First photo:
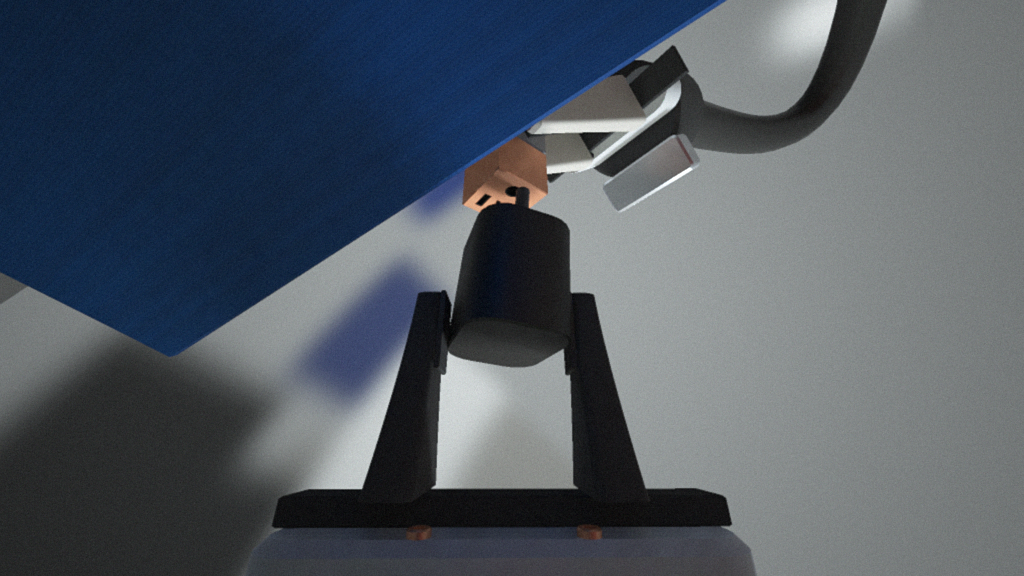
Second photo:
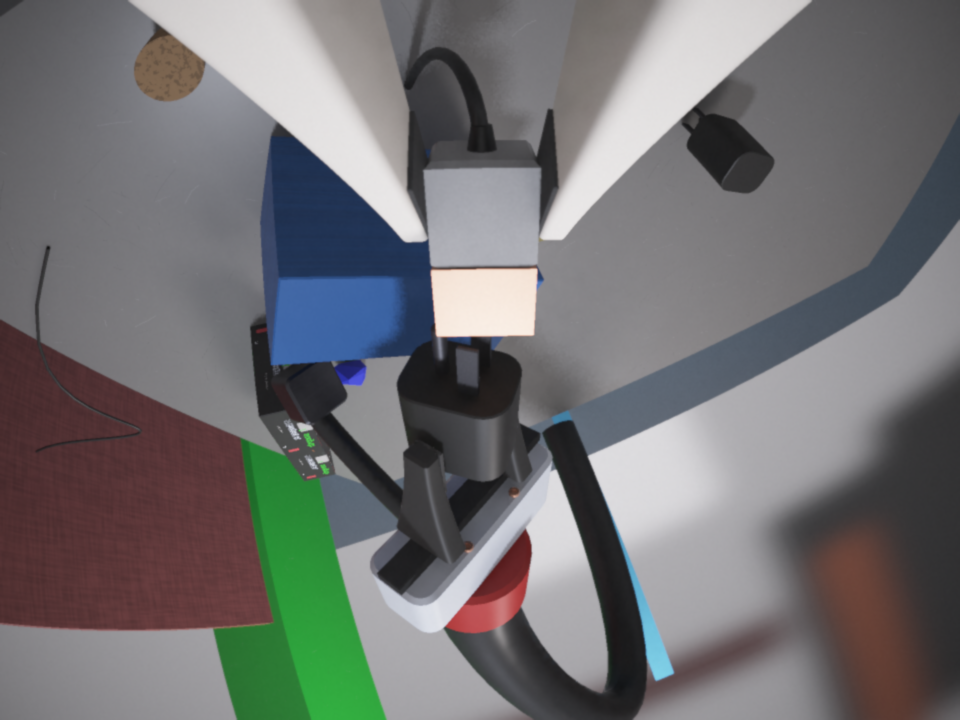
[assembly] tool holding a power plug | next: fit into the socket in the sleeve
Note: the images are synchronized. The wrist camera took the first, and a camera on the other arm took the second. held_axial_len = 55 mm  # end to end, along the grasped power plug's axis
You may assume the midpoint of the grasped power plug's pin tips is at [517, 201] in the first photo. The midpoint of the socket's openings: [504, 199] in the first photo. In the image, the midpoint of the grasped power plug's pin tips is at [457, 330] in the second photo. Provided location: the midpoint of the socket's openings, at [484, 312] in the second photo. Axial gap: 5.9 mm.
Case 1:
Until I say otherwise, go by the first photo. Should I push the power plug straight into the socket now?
Not yet. Swing the power plug's back end 4° right and 4° away from the camera, pivoting on its leading end. Turn it 17° clockwise, as seen from its back end. Move the power plug 4.9 mm left and 6.3 mm away from the camera. Then slide it straight in.
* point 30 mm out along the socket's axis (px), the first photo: [503, 268]
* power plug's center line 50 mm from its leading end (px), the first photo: [505, 330]
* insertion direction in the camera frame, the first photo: [0.00, -0.91, 0.41]
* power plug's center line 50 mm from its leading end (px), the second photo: [462, 433]
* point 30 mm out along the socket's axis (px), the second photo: [485, 391]
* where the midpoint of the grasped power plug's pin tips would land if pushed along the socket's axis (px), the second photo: [456, 313]
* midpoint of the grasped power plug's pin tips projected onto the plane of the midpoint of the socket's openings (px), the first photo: [517, 188]
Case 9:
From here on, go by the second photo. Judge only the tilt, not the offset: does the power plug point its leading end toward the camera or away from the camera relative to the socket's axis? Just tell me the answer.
toward
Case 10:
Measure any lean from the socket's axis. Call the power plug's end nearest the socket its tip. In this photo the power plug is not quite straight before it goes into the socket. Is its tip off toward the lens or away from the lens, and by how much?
Toward the lens, 6°
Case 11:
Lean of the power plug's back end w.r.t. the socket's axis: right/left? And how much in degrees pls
left, 1°
